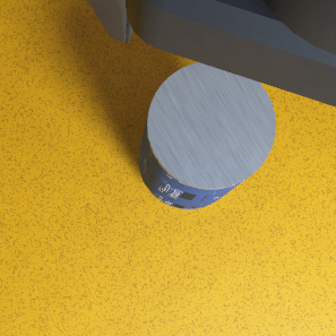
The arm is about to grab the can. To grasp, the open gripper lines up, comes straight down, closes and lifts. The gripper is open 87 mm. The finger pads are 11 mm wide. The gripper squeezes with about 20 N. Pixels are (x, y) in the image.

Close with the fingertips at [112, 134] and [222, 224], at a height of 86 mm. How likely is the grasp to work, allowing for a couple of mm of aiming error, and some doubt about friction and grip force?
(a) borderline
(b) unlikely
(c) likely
b
